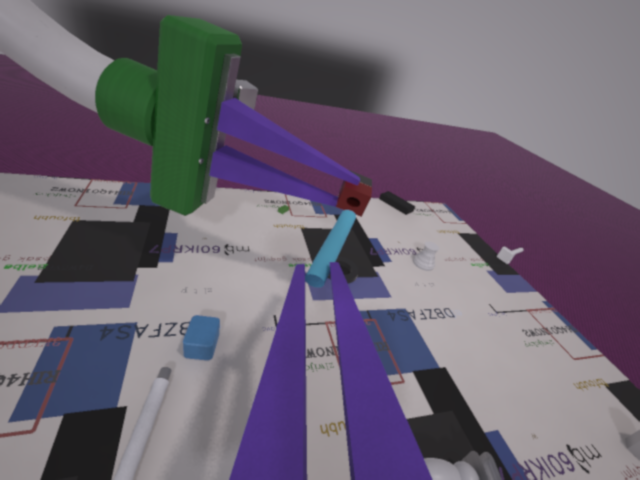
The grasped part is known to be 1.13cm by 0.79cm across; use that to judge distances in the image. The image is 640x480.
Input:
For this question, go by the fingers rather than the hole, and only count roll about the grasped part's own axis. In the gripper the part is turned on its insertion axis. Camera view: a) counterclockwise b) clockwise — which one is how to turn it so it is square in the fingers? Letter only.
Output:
a
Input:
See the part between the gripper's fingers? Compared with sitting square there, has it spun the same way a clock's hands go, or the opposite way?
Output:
It has spun the same way as a clock's hands, by 13.2°.
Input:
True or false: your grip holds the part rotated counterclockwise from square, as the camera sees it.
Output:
False
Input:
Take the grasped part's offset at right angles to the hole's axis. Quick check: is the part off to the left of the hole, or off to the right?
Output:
It's off to the left.
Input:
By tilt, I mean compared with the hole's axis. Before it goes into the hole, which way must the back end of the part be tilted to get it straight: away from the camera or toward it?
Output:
The back end must be tilted 2.6° away from the camera.
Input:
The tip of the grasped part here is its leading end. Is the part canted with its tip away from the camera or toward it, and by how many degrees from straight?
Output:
Tip away from the camera, 2.6°
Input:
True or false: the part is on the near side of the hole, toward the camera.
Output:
True
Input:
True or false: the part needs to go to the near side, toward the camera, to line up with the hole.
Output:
False
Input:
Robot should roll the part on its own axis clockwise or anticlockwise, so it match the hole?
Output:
clockwise
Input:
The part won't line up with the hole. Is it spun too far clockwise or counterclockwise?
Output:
It's spun 9.8° too far counterclockwise.
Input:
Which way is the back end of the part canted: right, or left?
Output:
It's canted left.
